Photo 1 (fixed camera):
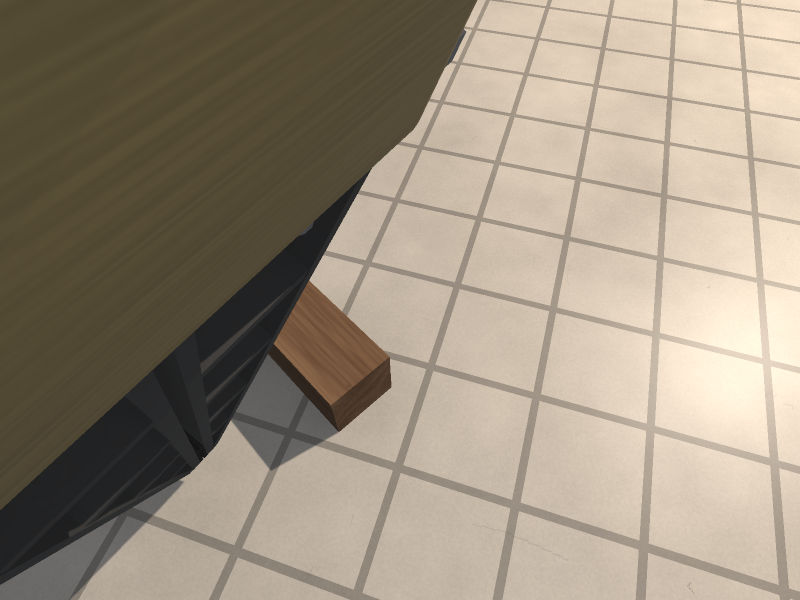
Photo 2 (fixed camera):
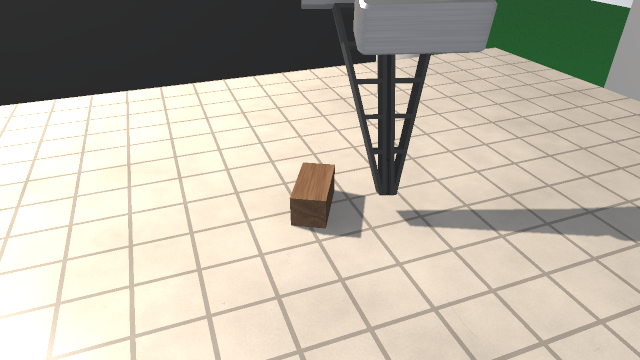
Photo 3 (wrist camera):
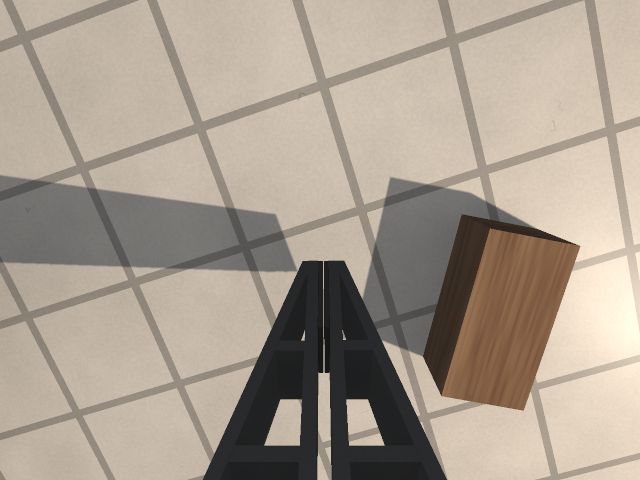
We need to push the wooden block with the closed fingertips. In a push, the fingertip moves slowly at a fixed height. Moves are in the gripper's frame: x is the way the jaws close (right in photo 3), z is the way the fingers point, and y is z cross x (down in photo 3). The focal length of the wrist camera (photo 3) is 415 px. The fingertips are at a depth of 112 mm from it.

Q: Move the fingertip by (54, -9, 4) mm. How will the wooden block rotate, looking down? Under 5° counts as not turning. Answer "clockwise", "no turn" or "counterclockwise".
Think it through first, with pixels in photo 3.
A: The push goes from (323, 283) to (527, 248).
In photo 3, it goes mostly right.
The center of mass is at (491, 308). Projected to the push's height, it's at (498, 315).
The push's line passes above the center of mass.
Pushing right, above the center of mass, turns it clockwise.
Answer: clockwise

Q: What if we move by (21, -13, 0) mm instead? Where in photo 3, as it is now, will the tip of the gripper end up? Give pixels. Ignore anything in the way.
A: (408, 243)
